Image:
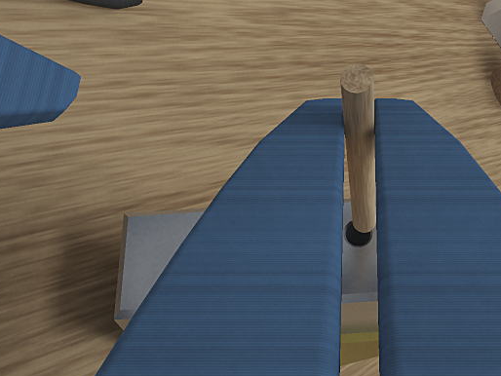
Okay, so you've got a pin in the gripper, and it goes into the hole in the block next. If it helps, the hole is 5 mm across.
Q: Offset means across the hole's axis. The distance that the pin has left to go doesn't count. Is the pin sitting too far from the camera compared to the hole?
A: Yes
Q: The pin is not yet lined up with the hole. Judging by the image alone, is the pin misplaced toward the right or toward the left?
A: Toward the right
